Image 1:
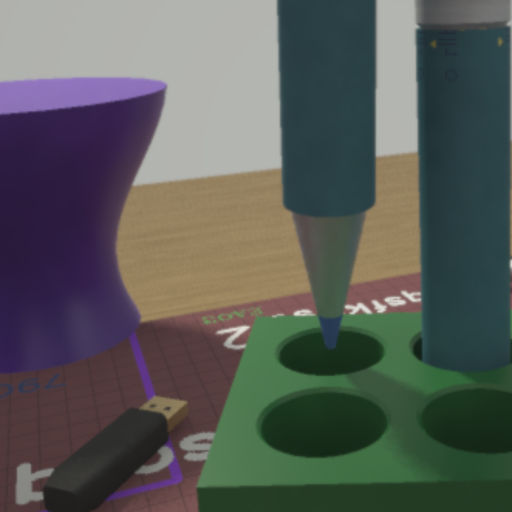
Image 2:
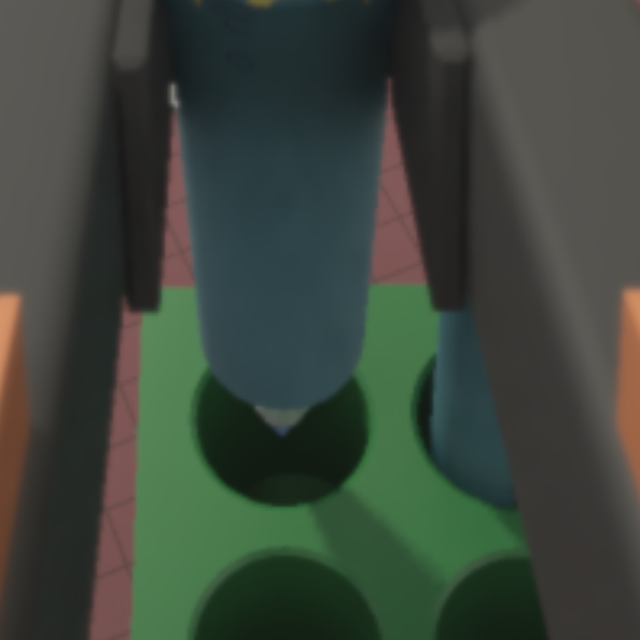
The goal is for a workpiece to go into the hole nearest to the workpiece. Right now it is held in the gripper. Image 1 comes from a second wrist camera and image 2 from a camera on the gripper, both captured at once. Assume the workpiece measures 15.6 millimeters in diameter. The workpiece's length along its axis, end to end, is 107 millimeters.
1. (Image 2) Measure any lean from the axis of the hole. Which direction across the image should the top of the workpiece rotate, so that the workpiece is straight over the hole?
Left
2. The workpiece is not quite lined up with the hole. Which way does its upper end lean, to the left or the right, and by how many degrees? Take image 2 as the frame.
To the right, 1.8°
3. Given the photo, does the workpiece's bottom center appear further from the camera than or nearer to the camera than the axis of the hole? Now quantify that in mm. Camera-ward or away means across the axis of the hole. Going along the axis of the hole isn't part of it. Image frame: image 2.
Nearer, 2 mm
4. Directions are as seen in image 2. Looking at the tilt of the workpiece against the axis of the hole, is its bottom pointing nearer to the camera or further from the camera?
Further
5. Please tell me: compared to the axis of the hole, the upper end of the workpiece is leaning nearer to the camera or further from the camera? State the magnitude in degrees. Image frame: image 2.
Nearer, 4.1°
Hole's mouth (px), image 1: [331, 349]
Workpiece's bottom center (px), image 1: [330, 346]
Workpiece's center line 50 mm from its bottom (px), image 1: [327, 66]
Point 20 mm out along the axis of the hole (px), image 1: [326, 242]
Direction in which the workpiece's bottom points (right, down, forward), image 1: [0.00, 0.96, 0.27]
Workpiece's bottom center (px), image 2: [281, 427]
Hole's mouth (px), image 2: [282, 417]
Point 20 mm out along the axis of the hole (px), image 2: [274, 335]
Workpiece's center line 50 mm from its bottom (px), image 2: [281, 223]
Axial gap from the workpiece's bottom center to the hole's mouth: 1 mm
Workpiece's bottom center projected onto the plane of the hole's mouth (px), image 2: [282, 431]
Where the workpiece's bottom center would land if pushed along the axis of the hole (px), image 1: [330, 353]
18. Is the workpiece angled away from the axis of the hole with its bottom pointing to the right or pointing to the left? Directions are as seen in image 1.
Left
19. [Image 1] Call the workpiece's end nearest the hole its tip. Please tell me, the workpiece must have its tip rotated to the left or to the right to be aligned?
To the right.
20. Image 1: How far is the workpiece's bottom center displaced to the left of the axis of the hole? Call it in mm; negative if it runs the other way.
0
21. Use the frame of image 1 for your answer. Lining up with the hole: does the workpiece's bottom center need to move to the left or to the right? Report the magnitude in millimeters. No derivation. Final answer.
0 mm
